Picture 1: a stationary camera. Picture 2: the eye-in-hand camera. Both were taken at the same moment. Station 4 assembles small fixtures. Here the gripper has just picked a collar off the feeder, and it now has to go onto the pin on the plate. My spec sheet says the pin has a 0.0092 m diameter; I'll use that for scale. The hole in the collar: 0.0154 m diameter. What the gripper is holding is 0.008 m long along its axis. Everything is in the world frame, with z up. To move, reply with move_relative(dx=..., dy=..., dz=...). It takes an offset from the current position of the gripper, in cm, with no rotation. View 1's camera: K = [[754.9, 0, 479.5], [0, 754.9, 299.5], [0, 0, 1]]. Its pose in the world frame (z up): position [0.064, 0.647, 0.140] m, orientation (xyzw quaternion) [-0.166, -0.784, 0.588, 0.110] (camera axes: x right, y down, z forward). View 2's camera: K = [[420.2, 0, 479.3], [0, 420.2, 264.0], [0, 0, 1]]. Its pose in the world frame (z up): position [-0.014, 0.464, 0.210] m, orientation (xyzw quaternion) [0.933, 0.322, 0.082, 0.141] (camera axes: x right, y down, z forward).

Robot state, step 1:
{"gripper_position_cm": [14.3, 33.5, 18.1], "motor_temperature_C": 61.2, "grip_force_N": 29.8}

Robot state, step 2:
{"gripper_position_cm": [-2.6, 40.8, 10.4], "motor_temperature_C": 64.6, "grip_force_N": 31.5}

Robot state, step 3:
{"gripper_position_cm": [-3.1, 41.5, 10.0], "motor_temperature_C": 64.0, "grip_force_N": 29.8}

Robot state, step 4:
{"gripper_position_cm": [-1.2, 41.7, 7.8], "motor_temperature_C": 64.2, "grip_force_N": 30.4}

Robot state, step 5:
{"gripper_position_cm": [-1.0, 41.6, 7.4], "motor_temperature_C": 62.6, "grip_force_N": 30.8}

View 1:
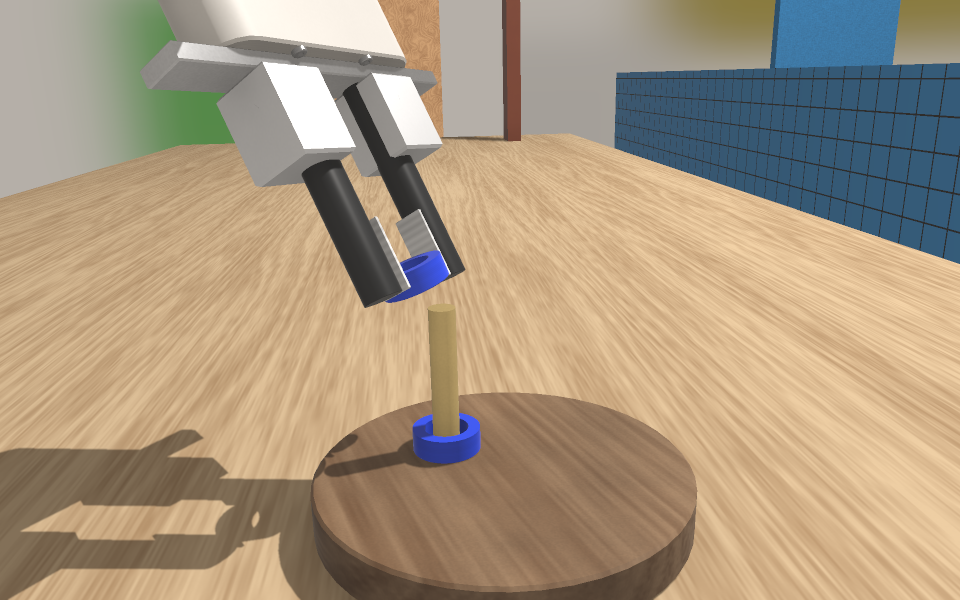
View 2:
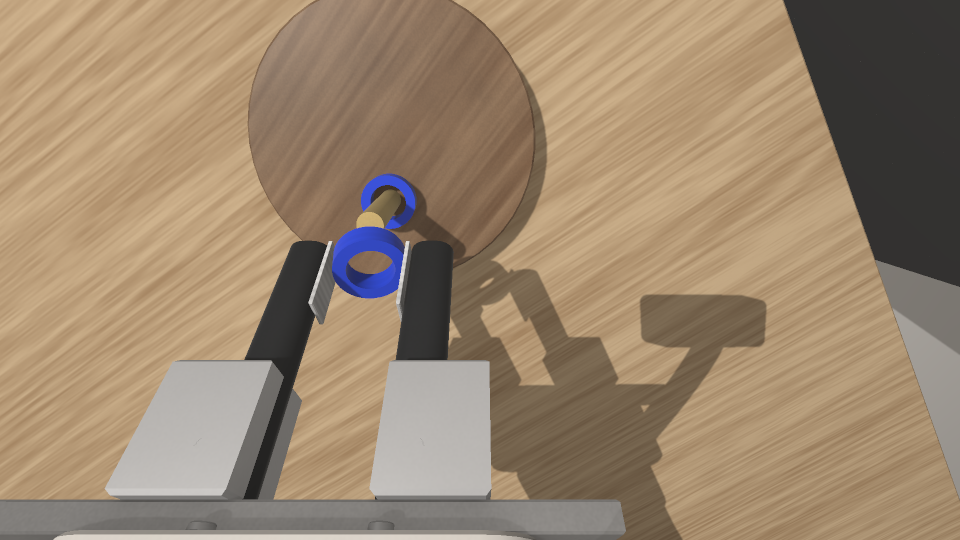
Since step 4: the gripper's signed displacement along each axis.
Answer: [0.2, -0.1, -0.4]
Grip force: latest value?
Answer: 30.8 N
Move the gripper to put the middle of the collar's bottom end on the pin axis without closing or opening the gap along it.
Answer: move_relative(dx=-0.6, dy=0.7, dz=0.0)
